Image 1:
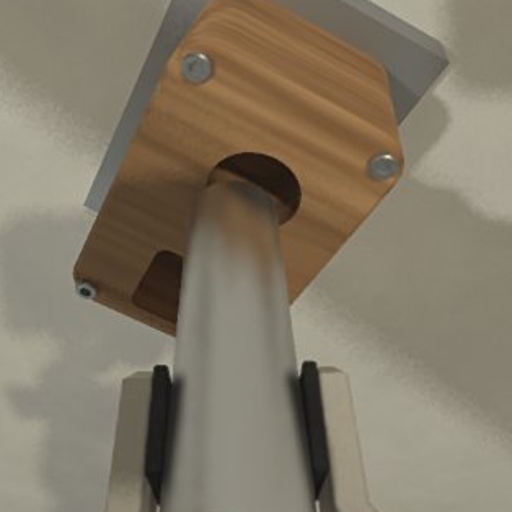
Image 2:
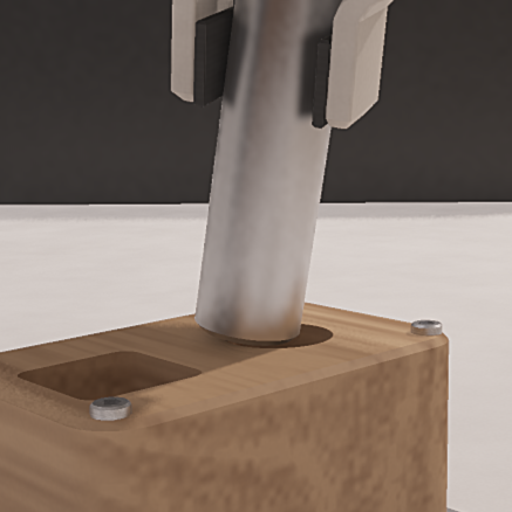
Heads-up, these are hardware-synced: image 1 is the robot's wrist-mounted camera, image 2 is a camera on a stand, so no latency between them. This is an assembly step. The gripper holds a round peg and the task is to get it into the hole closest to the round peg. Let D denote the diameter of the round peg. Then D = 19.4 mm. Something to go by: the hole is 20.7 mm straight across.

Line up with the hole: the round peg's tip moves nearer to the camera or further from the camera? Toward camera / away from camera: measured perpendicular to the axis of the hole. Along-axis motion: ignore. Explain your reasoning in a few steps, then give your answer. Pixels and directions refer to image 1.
Image 1: tip at (232, 214), hole at (253, 193)
Image 2: tip at (246, 331), hole at (278, 335)
Let g be the gap along the axis, d the offset away from image 1's camera, and s the offset to the right in image 1
s ≈ -3.3 mm
In image 1 it looks 5.4 mm out along the axis: 0.59 g + 0.81 d + 0.02 s = 5.4
In image 2 it looks 0.8 mm out along the axis: 0.97 g - 0.2 d - 0.12 s = 0.8
Solving: g = 1.6 mm, d = 5.6 mm
So: Nearer

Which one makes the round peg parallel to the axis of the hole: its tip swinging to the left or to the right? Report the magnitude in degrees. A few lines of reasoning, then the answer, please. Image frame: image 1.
Tip at (232, 214)
50 mm back along its center line: (236, 432)
If it were straight, that would be at (177, 431)
The difference has a component of 57.2 px to the right
At about 7.11 px/mm, that's 57.2 / 7.11 = 8.0 mm
Its tail end leans asin(8.0 / 50) = 9° that way, so its tip points to the left
So: Right, 9°

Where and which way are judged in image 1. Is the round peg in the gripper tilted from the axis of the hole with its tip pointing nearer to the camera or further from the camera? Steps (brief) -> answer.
If it were straight, the round peg would be seen about 39° from end-on
It's seen about 37° from end-on
Its tail end leans 39 - 37 = 2° nearer to the camera, so its tip points further from the camera
So: Further

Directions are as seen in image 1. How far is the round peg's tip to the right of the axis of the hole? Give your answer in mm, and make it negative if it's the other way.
-3.3
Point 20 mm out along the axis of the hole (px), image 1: (239, 256)
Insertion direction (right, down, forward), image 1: [0.14, -0.54, 0.83]
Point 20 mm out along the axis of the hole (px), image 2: (275, 228)
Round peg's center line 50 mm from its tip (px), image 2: (285, 55)
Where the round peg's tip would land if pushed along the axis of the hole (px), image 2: (246, 339)
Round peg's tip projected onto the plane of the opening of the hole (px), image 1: (233, 210)
